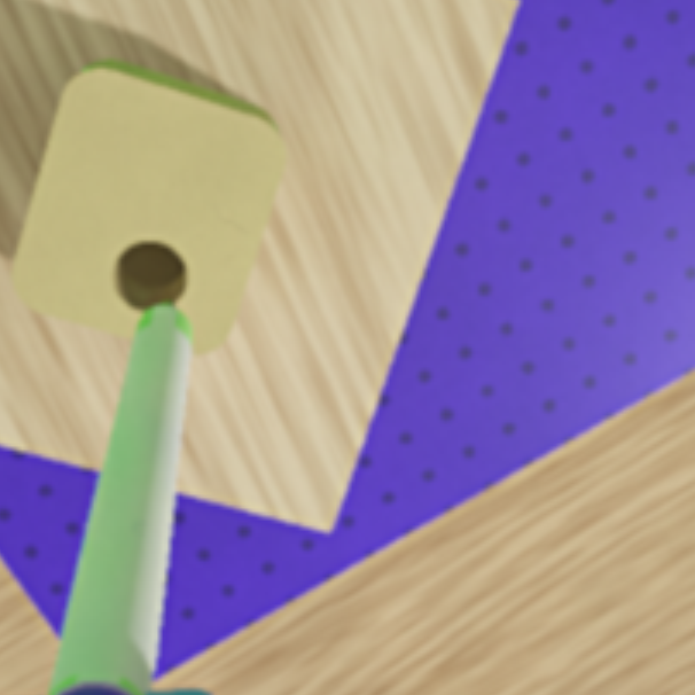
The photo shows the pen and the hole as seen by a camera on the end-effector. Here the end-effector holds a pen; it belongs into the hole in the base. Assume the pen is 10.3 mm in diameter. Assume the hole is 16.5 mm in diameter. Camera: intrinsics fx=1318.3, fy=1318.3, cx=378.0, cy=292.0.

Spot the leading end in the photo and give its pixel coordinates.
(169, 301)
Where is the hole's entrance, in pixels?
(150, 276)
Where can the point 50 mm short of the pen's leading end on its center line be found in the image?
(151, 401)
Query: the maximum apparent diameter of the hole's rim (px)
76 px
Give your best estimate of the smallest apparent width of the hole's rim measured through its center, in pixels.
72 px
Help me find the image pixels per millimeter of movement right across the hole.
4.6
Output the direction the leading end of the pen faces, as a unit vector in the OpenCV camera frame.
[-0.09, -0.31, 0.95]
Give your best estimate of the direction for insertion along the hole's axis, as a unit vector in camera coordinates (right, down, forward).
[-0.12, -0.24, 0.96]
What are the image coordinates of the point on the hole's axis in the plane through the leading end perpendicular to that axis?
(142, 318)
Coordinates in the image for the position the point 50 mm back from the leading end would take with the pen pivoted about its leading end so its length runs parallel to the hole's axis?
(160, 381)
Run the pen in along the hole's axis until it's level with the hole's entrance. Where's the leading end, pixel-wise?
(174, 261)
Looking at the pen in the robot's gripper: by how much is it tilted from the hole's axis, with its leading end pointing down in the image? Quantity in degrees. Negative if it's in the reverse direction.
-4
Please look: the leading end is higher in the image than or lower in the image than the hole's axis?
higher
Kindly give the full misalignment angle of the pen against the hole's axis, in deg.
4°
